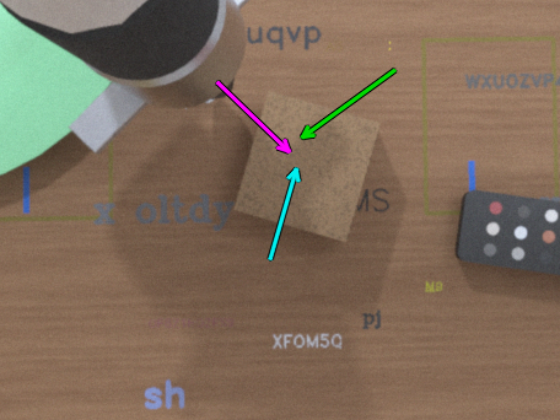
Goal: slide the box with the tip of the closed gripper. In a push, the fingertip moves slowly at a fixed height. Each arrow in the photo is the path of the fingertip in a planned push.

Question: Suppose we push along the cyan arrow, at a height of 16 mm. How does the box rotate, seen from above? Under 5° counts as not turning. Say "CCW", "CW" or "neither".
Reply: CW
